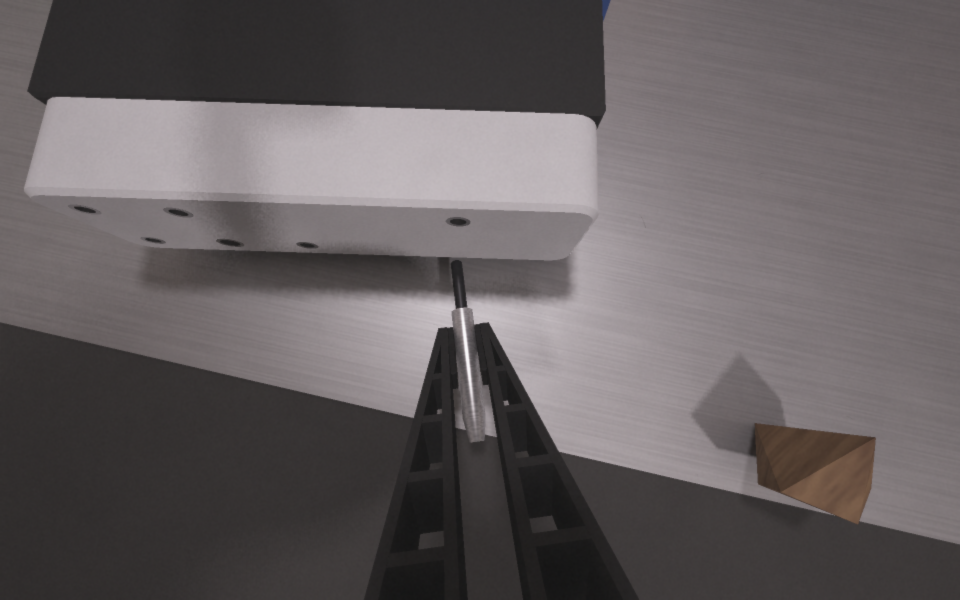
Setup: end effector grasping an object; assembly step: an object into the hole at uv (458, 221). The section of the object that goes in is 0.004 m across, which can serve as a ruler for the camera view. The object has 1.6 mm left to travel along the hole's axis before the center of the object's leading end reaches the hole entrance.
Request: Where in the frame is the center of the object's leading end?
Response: (456, 261)
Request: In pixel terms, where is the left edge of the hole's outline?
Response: (449, 221)
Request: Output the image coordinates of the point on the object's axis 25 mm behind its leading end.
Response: (464, 331)
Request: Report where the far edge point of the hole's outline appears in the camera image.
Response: (458, 224)
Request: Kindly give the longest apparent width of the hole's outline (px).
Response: 17 px
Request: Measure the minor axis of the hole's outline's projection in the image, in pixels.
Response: 6 px
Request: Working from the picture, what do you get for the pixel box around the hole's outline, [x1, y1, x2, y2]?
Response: [449, 218, 466, 224]
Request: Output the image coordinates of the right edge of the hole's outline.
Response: (466, 222)
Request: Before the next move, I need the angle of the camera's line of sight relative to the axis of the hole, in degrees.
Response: 69°
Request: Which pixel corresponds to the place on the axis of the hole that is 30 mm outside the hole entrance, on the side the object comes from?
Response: (453, 331)
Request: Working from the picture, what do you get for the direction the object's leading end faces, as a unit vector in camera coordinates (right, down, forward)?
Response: [-0.12, -0.94, 0.32]
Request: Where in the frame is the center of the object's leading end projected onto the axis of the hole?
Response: (457, 227)
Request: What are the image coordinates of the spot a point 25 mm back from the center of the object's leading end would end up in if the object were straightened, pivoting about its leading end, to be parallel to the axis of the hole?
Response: (453, 333)
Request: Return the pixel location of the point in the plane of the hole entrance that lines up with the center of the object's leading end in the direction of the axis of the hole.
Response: (456, 257)
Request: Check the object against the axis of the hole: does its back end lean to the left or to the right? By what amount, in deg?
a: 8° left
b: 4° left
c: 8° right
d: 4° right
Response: c
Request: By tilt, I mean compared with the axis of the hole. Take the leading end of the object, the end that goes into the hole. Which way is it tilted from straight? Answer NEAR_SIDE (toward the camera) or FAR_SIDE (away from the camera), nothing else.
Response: FAR_SIDE
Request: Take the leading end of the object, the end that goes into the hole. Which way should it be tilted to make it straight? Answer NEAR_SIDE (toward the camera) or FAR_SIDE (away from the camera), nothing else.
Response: NEAR_SIDE
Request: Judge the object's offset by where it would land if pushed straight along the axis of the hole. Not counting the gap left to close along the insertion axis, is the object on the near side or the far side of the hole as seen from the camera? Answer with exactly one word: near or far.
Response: far
